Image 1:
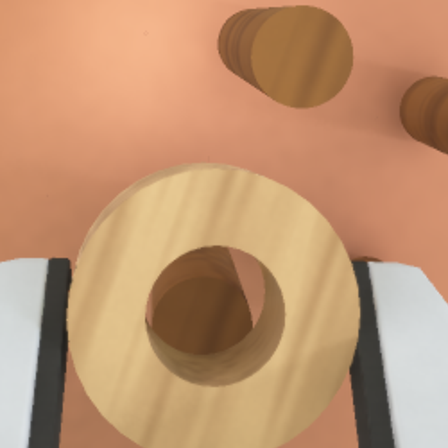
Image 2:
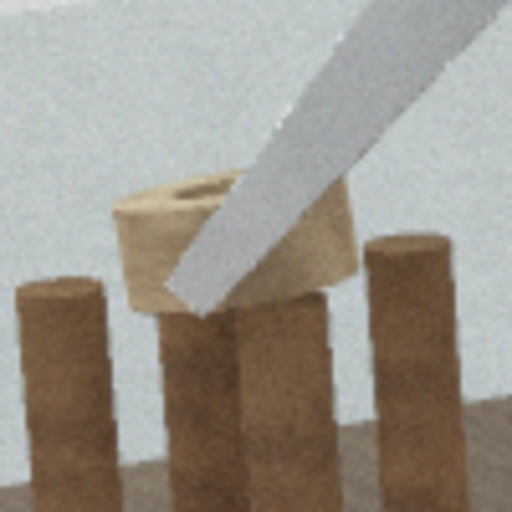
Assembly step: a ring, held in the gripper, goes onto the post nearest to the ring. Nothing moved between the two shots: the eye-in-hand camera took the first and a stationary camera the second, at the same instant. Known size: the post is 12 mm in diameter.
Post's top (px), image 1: (202,326)
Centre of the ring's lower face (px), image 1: (203,292)
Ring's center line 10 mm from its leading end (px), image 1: (212,309)
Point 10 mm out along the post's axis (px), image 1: (207,355)
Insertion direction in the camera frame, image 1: [-0.07, -0.10, 0.99]
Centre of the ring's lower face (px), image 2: (245,288)
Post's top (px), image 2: (281,300)
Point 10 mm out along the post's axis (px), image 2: (275,224)
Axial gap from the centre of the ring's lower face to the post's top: 2 mm
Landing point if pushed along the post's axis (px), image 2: (246,301)
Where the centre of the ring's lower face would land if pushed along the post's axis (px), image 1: (202,288)
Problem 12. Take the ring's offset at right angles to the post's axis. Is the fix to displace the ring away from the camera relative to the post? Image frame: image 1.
Yes
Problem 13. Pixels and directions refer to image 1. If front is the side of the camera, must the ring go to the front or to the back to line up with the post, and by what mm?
To the back, 5 mm.
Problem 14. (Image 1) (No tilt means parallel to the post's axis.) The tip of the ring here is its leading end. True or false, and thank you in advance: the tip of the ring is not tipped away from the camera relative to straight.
False
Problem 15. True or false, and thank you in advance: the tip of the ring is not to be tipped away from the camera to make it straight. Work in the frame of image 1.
True
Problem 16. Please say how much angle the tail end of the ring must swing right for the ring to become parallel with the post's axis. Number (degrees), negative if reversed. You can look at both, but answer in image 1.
-3.3
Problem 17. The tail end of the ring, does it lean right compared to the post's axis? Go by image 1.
Yes
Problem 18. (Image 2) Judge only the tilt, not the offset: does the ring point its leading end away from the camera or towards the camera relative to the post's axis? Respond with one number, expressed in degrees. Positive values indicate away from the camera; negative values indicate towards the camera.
-3.4
